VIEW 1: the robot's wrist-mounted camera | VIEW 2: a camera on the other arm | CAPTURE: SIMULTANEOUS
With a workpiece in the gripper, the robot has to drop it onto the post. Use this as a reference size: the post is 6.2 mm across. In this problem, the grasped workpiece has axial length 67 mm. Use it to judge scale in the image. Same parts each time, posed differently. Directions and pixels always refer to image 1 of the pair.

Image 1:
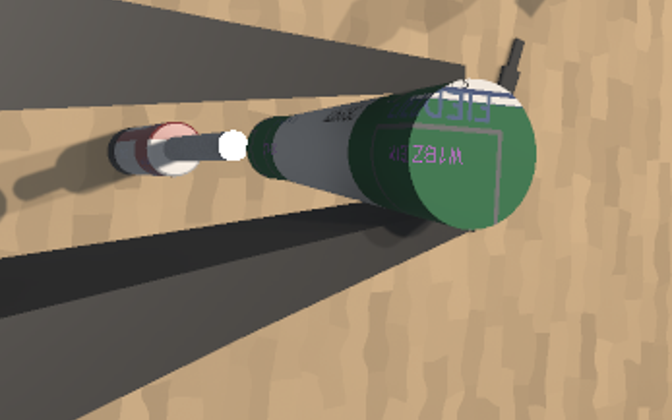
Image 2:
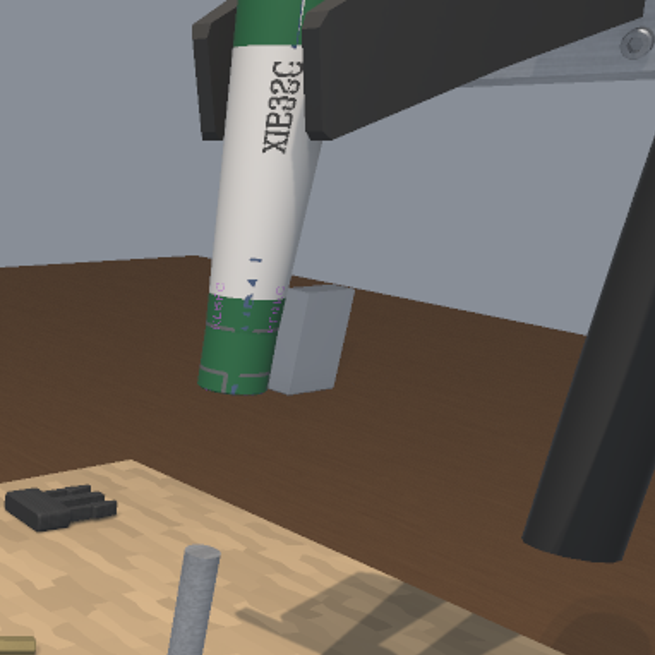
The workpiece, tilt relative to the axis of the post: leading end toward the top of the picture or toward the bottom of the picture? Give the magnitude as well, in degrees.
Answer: 1° up

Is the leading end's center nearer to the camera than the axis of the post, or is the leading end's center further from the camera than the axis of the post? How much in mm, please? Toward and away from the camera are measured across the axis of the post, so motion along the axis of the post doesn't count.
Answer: 1 mm nearer
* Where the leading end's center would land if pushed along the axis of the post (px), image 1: (227, 149)

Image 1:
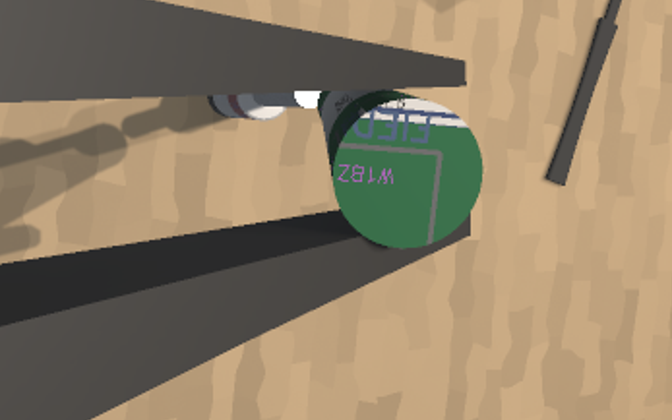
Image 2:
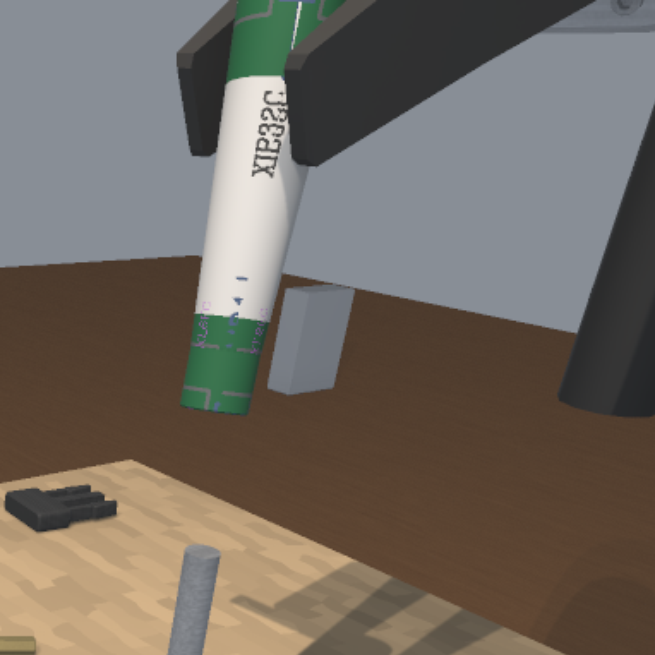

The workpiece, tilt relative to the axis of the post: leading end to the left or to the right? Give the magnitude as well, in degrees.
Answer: 11° right

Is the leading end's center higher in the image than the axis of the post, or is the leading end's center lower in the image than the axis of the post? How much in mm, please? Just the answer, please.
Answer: 2 mm lower
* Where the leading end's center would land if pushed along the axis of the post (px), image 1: (313, 103)

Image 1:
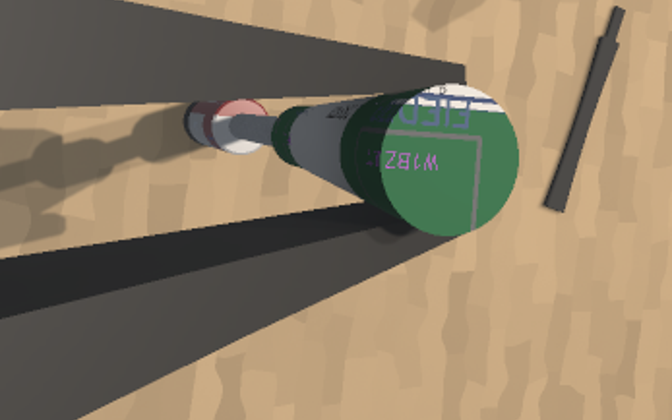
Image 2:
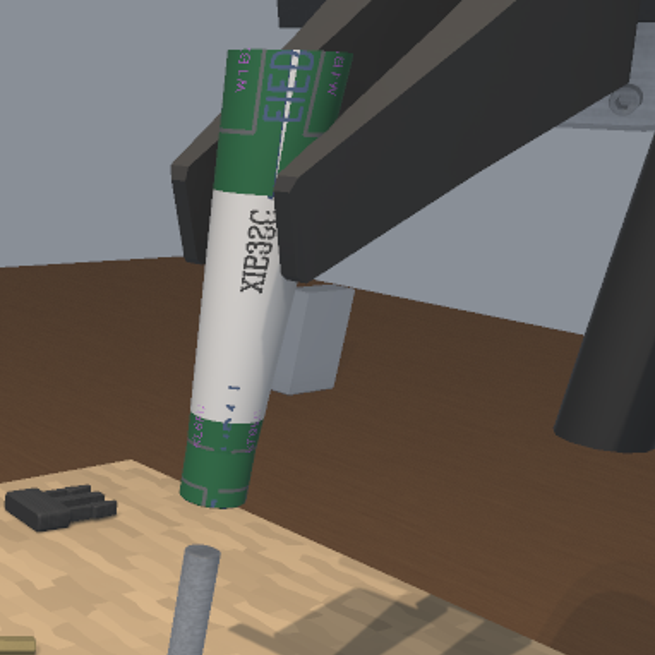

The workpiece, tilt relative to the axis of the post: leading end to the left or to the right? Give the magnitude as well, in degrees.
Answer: 0°

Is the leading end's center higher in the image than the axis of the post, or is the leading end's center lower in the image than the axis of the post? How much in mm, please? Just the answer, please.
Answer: 0 mm
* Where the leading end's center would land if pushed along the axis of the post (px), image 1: (288, 133)

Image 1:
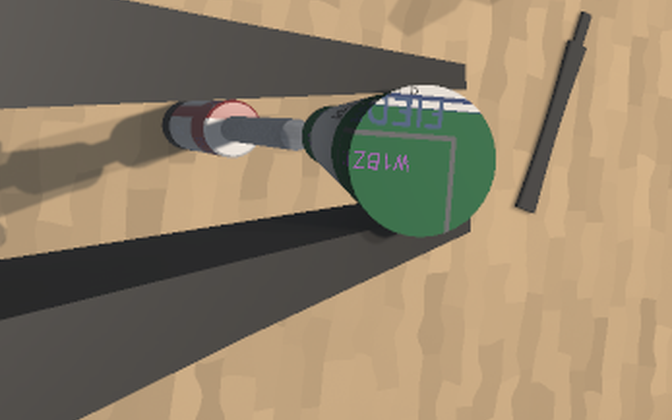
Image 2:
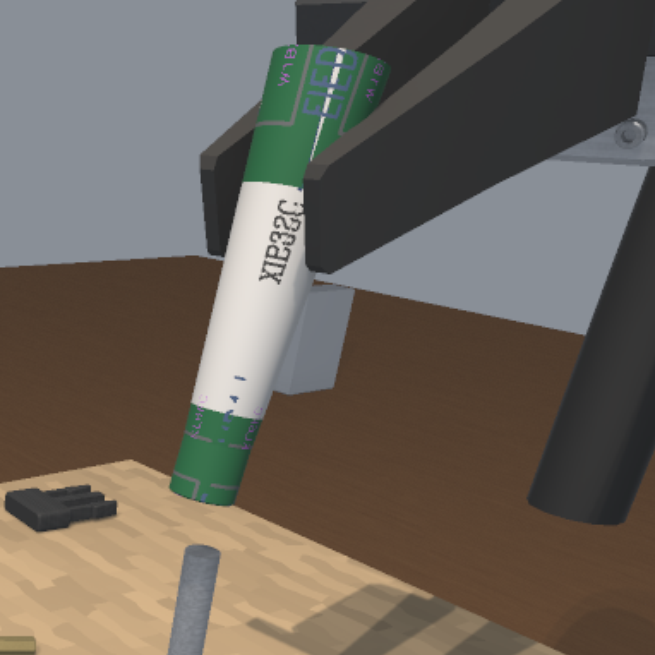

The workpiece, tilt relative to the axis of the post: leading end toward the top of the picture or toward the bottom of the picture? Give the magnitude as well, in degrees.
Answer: 2° up

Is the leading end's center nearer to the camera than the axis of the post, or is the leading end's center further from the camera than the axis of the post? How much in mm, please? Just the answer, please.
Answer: 3 mm further
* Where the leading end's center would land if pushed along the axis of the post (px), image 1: (311, 134)

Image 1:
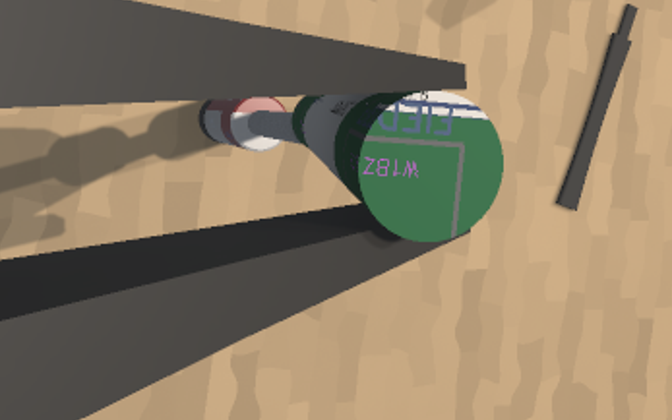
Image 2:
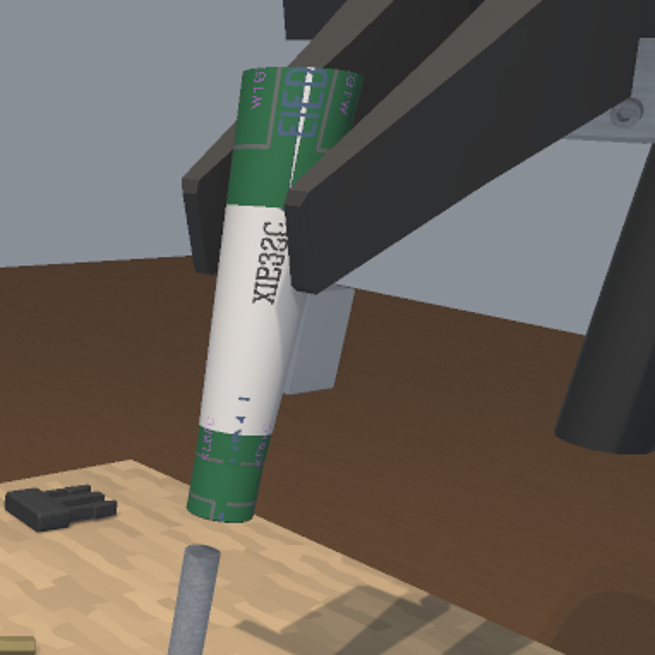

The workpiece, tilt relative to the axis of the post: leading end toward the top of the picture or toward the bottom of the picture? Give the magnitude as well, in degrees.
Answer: 4° up

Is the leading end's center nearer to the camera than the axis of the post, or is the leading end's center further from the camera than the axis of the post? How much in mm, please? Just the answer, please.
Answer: 0 mm
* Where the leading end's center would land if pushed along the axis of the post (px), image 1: (310, 119)
